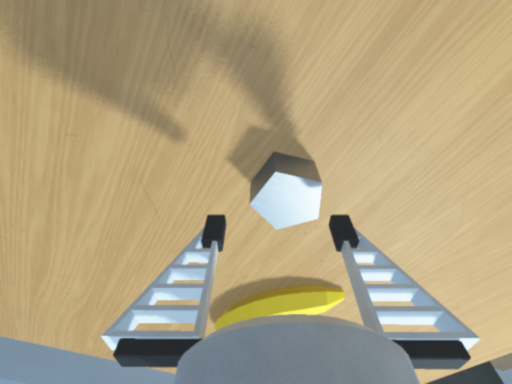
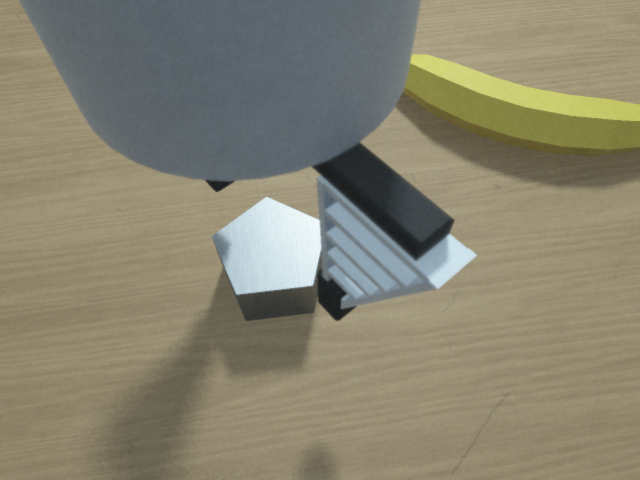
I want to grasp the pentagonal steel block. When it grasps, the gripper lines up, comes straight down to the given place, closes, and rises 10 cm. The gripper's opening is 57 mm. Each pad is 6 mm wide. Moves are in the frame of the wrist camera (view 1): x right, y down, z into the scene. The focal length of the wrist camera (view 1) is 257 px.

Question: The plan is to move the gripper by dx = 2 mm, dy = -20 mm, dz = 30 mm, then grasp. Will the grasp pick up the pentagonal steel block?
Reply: Yes.
